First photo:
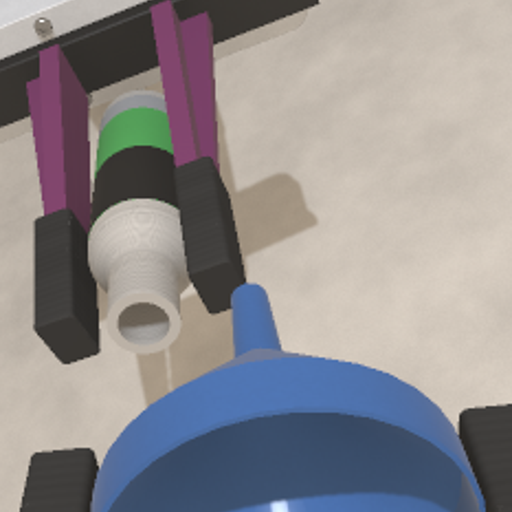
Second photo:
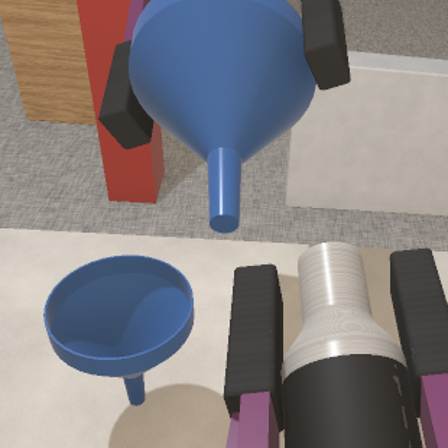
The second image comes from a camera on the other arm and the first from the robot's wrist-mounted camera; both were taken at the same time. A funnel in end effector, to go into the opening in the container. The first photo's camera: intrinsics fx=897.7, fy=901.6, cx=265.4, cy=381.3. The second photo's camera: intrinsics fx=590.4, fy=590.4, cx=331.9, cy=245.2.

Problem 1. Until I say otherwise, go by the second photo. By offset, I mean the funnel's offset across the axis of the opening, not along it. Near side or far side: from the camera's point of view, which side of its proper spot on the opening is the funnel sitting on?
Near side
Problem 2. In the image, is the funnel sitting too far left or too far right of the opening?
Left
